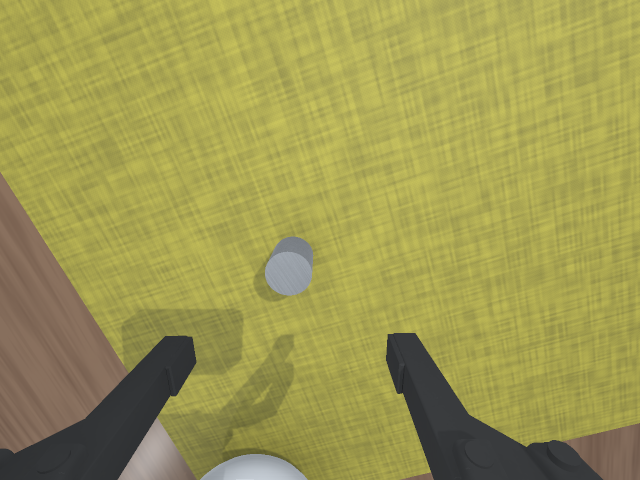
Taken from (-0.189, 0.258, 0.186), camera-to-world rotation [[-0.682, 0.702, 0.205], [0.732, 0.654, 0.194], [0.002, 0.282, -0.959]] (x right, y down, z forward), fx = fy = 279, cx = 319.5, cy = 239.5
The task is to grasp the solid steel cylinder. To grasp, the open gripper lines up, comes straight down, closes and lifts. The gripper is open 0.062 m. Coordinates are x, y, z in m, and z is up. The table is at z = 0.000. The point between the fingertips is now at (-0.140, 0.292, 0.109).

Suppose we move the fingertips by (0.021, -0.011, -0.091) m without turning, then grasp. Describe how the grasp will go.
It's held firmly, and lifts cleanly.

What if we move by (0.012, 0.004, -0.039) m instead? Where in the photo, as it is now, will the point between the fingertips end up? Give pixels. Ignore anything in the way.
(287, 315)

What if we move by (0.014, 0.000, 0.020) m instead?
(249, 428)

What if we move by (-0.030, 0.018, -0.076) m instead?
(362, 247)

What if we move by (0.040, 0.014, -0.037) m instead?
(265, 365)
